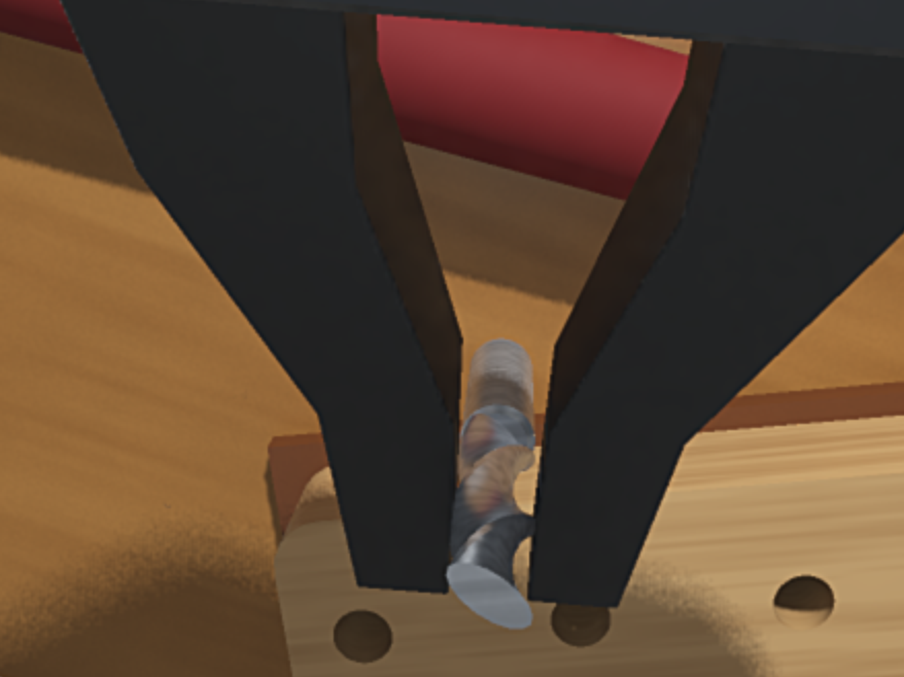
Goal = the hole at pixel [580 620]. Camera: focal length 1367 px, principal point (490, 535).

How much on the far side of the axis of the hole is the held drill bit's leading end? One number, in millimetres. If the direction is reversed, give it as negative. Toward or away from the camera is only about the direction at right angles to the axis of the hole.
-38.1
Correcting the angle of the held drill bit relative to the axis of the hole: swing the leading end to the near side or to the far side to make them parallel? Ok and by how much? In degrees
near side, 2 deg
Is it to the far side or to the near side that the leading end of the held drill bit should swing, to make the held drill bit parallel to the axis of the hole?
near side
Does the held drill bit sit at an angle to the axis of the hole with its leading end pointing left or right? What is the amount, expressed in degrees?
left, 1 deg
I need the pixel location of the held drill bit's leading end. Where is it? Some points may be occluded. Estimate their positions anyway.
(501, 367)
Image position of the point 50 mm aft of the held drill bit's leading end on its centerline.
(495, 484)
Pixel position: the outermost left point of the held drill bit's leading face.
(476, 368)
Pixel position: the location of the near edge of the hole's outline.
(581, 592)
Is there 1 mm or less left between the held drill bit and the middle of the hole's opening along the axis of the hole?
yes
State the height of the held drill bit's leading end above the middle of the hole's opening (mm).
0.3 mm
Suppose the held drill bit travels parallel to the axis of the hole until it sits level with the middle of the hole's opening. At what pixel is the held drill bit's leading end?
(501, 367)
